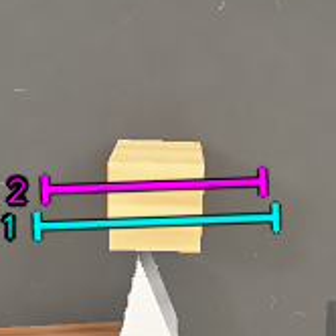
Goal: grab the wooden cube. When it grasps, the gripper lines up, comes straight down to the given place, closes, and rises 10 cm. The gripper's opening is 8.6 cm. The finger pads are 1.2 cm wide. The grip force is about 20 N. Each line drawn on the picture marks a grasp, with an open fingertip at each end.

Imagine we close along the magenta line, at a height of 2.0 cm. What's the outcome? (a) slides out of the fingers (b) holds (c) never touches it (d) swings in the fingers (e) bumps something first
b
